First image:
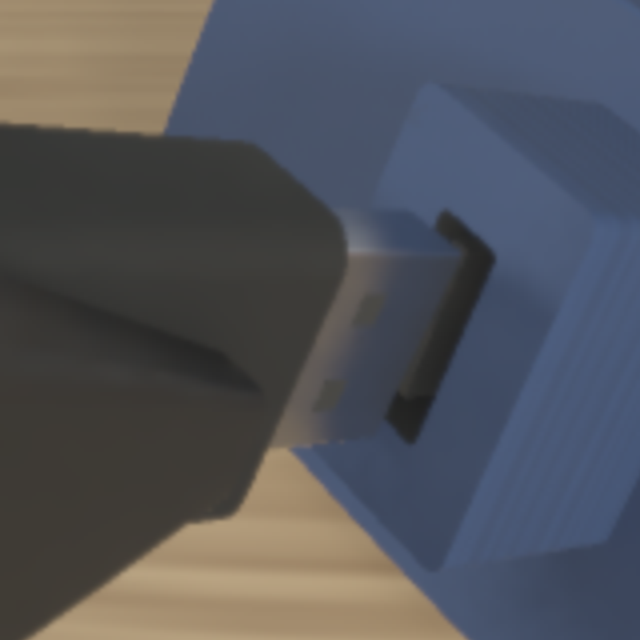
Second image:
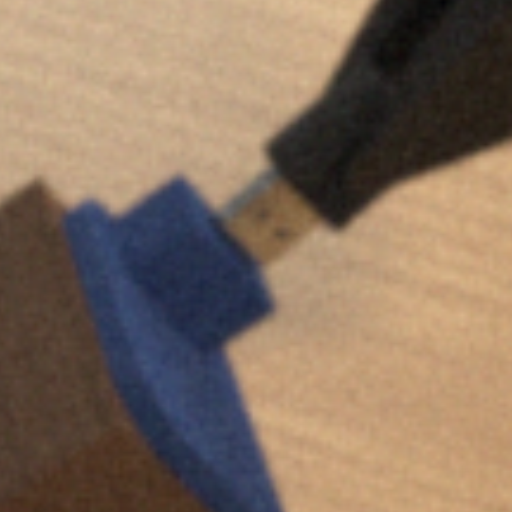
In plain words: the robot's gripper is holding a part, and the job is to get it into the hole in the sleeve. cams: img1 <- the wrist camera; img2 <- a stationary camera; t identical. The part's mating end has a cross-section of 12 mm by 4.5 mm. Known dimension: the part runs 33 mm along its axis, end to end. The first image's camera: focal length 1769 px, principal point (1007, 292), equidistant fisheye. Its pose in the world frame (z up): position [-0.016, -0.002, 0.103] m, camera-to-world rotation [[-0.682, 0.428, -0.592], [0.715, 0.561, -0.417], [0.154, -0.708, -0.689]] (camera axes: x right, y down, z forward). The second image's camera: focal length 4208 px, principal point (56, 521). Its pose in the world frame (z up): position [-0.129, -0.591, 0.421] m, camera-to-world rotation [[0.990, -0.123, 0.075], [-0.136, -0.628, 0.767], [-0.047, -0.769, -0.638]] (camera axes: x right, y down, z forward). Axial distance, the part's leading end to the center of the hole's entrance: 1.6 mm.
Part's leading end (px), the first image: (393, 325)
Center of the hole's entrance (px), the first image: (427, 328)
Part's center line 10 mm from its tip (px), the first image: (264, 330)
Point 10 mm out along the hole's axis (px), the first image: (286, 331)
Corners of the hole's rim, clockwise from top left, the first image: (443, 204), (499, 254), (413, 449), (361, 396)
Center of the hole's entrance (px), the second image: (229, 241)
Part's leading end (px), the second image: (240, 241)
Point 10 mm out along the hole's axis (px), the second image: (281, 206)
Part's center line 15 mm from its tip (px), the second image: (313, 178)
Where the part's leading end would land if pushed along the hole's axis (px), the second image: (231, 246)
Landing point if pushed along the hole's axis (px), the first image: (414, 324)
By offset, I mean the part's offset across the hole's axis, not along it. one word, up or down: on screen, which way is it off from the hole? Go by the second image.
down
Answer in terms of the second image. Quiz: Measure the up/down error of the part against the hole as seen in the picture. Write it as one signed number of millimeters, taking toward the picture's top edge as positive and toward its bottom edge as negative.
-0.9 mm
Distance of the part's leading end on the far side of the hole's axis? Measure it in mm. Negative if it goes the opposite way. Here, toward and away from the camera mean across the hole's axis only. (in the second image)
-0.5
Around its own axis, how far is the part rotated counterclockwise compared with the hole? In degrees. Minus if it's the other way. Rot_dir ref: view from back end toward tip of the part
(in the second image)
0
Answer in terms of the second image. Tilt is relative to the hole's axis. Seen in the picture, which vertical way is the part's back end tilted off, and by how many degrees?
Up, 6°
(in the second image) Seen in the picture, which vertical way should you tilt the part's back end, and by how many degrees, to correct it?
Down, 6°
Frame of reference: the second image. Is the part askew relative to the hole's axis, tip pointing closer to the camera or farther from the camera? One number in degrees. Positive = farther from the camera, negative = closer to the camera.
-3
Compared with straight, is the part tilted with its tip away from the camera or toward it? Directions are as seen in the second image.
It's tilted with its tip toward the camera.
